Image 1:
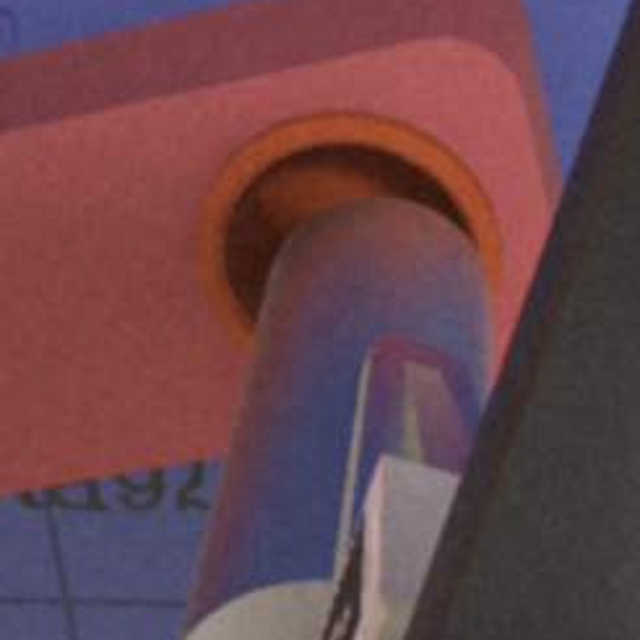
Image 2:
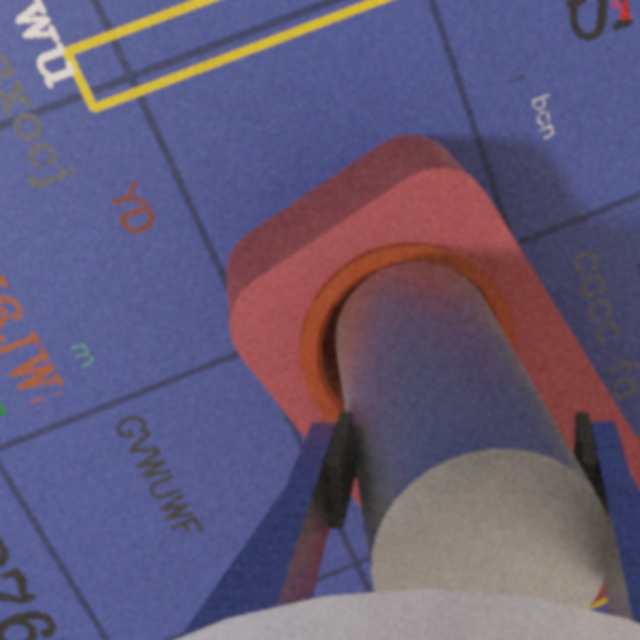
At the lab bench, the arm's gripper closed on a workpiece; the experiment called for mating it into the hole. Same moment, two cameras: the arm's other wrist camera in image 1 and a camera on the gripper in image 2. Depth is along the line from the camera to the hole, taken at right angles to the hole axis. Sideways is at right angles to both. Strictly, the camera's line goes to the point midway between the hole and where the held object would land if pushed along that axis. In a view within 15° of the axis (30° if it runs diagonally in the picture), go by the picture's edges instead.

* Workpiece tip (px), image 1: (379, 301)
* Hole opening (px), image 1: (346, 264)
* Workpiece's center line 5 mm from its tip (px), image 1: (376, 320)
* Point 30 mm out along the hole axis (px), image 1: (319, 395)
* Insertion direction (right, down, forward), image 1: [0.07, -0.58, 0.81]
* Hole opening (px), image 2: (410, 351)
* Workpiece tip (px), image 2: (415, 339)
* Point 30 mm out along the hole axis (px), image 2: (442, 420)
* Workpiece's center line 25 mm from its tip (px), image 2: (435, 394)
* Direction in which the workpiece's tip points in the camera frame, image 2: [-0.17, -0.39, 0.90]
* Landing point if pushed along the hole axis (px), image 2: (409, 326)
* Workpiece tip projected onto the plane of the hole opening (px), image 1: (383, 275)

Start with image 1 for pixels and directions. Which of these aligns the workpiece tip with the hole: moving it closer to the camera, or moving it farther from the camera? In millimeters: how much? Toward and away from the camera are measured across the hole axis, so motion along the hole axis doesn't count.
0.5 mm closer

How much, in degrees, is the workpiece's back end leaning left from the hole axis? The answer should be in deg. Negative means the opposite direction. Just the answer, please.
-1

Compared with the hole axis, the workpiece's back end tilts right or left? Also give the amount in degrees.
1° right

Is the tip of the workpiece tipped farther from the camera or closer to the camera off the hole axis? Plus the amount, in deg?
3° farther

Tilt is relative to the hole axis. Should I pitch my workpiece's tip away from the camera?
No.

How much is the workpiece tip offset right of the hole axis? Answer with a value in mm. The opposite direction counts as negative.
4.7

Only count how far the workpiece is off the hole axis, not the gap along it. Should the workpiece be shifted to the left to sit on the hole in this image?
Yes

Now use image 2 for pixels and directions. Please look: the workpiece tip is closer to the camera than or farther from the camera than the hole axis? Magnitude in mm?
4.4 mm closer

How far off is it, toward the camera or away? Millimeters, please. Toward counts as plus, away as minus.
+4.4 mm
